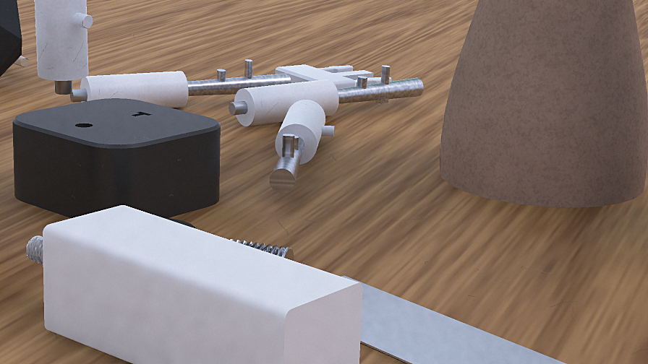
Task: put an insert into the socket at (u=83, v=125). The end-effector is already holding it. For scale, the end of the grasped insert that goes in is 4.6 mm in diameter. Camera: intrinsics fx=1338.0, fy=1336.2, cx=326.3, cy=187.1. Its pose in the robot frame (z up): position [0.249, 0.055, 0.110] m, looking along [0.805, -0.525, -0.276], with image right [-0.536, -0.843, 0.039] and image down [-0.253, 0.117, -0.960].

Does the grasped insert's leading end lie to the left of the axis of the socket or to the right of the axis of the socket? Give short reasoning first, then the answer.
Lower end at (63, 92), socket at (83, 125)
Gap along the axis ≈ 10.4 mm
Pushed straight in, it lands at (64, 130)
Its miss has a component of 19.6 px to the left
Scale that way ≈ 3.73 px/mm
Offset = 19.6 / 3.73 = 5.3 mm
Answer: Left
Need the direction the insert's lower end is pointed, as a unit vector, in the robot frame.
[0.06, -0.04, -1.00]
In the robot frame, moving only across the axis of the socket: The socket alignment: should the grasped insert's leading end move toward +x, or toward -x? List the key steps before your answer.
Move to the right ≈ 5.2 mm, along [-0.37, -0.93, 0.00]
Move further from the camera ≈ 5.5 mm, along [0.93, -0.37, 0.00]
x: 5.2 × -0.37 + 5.5 × 0.93 = 3.2 mm
Answer: +x
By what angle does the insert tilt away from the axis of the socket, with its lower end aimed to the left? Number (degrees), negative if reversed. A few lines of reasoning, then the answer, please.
Lower end at (63, 92)
20 mm back along its center line: (61, 19)
If it were straight, that would be at (62, 18)
The difference has a component of 1.4 px to the left
At about 3.87 px/mm, that's 1.4 / 3.87 = 0.4 mm
Its upper end leans asin(0.4 / 20) = 1° that way, so its lower end points to the right
Answer: -1
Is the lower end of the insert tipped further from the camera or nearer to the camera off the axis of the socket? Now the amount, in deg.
Further, 4 degrees
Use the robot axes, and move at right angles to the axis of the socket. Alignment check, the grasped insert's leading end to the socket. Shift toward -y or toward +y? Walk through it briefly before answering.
Move to the right ≈ 5.2 mm, along [-0.37, -0.93, 0.00]
Move further from the camera ≈ 5.5 mm, along [0.93, -0.37, 0.00]
y: 5.2 × -0.93 + 5.5 × -0.37 = -6.9 mm
Answer: -y
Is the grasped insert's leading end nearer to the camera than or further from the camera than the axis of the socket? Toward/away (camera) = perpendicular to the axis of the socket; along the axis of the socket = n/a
Nearer
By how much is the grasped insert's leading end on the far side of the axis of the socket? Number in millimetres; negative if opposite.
-5.5
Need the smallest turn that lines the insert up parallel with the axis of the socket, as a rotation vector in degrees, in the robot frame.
[2, 3, 0]
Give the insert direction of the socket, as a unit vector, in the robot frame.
[0.00, 0.00, -1.00]
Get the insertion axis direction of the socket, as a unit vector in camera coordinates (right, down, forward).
[-0.04, 0.96, 0.28]
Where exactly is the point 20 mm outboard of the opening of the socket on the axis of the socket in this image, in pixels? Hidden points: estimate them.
(83, 53)
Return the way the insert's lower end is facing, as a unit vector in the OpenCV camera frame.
[-0.03, 0.94, 0.34]
